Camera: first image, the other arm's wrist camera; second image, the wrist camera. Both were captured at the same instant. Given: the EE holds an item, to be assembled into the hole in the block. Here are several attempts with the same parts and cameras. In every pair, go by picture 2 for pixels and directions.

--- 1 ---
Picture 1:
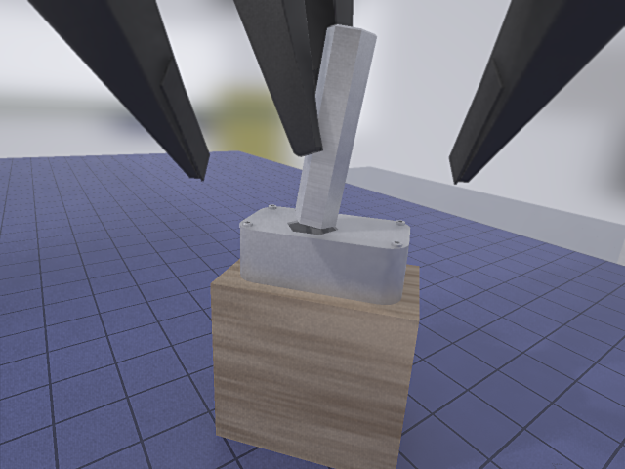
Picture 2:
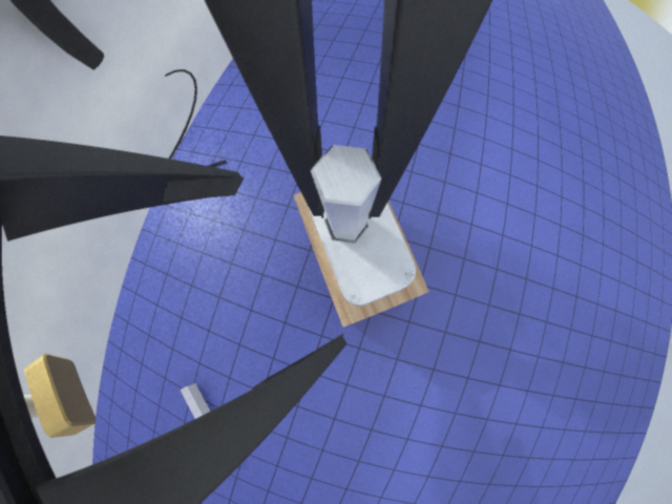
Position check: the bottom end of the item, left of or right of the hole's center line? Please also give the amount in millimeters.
Right, 0.3 mm
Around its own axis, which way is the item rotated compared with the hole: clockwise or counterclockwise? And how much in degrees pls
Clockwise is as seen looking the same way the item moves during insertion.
Counterclockwise, 1°
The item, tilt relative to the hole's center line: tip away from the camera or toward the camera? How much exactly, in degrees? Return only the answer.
Away, 8°

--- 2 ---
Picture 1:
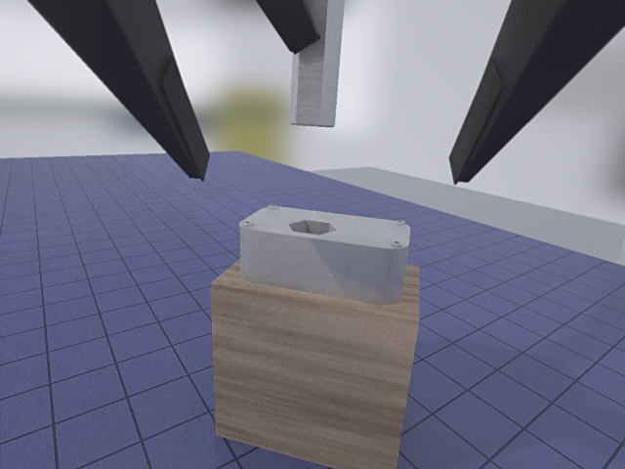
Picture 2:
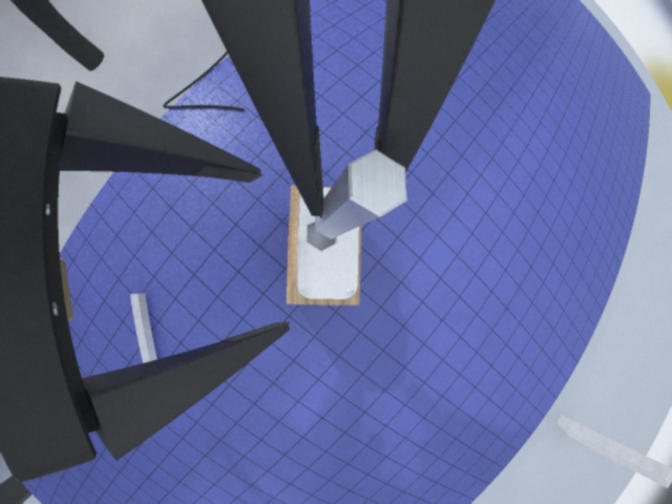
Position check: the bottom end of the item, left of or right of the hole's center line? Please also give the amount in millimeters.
Right, 0.5 mm
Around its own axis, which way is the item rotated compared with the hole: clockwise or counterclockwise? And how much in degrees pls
Counterclockwise, 3°
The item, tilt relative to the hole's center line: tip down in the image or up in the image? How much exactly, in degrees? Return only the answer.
0°

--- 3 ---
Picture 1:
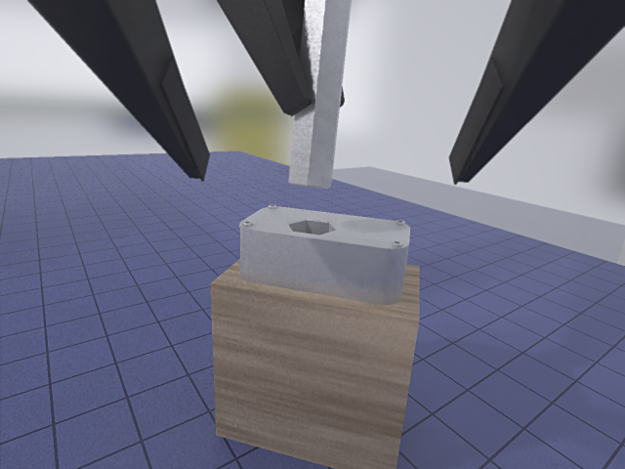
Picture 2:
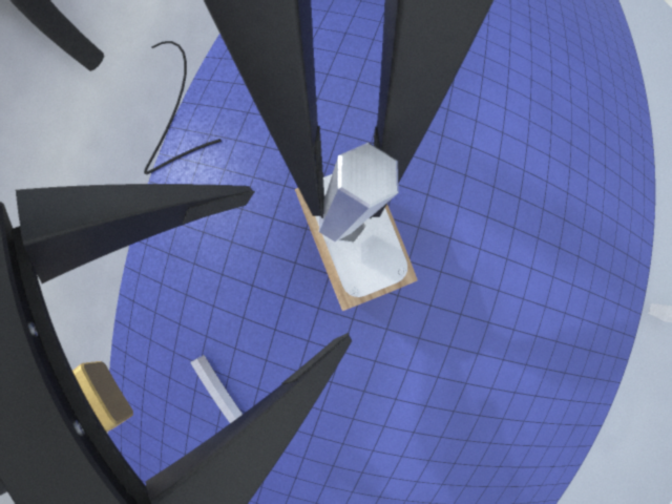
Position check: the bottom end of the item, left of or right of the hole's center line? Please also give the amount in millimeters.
Left, 7.0 mm
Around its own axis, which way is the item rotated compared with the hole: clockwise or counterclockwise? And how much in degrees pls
Clockwise, 23°
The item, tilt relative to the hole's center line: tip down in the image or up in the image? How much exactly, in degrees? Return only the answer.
Down, 3°
